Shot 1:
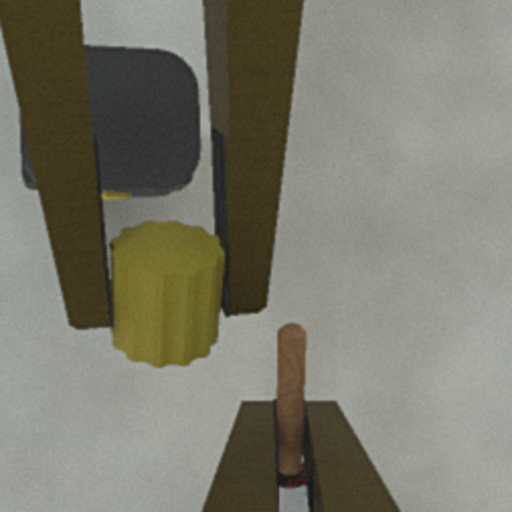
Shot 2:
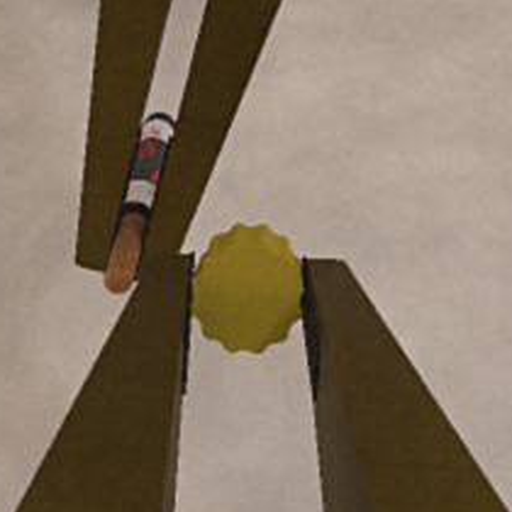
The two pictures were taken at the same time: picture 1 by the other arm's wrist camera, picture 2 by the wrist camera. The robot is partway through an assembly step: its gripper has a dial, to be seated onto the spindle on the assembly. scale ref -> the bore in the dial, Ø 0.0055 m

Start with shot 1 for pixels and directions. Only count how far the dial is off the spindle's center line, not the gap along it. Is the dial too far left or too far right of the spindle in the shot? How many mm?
Left, 22.0 mm
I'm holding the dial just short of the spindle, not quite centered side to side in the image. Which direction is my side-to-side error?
Leftward.
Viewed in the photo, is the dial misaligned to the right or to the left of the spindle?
Left
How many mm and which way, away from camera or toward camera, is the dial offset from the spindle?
7.8 mm toward the camera.
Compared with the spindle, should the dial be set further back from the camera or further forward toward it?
Further back
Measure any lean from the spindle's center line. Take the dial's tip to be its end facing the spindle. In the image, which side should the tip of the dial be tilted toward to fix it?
Right
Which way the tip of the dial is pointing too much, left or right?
It points too much to the left.
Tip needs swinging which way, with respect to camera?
Toward the camera.
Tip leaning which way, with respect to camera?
Away from the camera.
